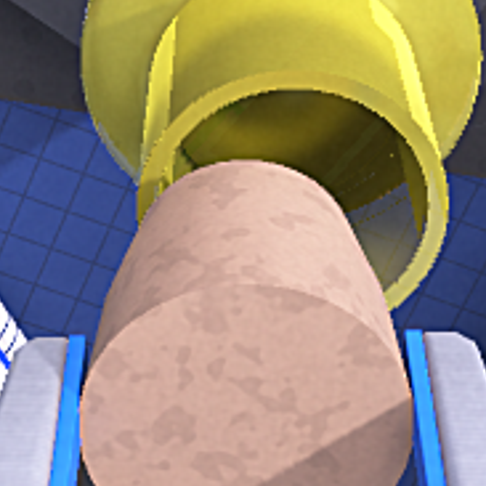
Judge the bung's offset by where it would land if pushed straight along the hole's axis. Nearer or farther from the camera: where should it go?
nearer
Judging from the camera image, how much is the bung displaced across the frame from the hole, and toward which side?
4.9 mm toward the left
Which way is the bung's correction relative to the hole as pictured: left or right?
Right
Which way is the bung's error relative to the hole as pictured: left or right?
Left
